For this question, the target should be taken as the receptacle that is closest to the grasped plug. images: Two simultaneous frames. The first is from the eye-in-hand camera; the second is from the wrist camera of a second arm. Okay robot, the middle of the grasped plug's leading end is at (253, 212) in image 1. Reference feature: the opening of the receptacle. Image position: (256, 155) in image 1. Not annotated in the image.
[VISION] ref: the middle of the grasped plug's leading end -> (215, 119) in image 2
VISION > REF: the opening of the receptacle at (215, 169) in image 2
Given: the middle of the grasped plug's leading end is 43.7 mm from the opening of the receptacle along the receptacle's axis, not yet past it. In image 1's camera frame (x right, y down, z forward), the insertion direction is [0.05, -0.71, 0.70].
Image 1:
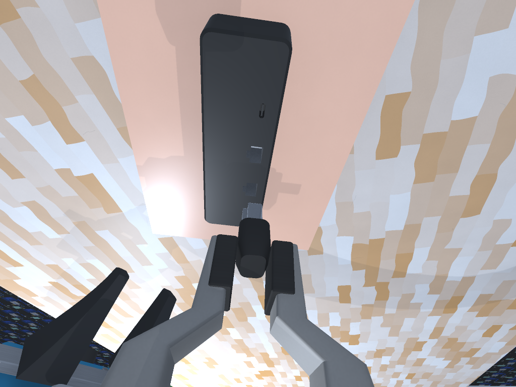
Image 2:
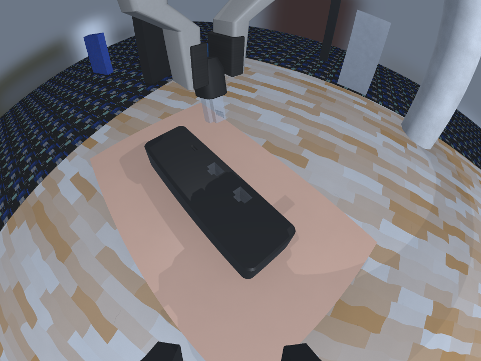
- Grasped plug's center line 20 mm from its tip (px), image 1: (253, 240)
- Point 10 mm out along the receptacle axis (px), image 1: (255, 166)
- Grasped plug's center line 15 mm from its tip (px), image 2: (211, 94)
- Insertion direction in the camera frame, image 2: [-0.04, 0.62, 0.79]
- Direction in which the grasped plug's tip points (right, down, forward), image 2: [0.11, 0.75, 0.65]
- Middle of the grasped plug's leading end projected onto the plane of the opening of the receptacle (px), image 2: (218, 169)
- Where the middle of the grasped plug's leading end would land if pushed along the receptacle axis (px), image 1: (258, 157)

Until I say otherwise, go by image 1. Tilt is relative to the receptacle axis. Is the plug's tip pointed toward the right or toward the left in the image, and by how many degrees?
Toward the left, 2°

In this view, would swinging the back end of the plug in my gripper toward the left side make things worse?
No

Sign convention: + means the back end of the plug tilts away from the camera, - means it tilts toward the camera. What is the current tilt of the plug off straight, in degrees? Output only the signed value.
-14

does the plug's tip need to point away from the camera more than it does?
no

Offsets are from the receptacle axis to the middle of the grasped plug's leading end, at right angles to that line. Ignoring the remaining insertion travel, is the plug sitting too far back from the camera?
Yes.

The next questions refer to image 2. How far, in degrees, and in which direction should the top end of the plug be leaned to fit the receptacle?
7° to the right

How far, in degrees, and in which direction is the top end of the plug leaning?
7° to the left
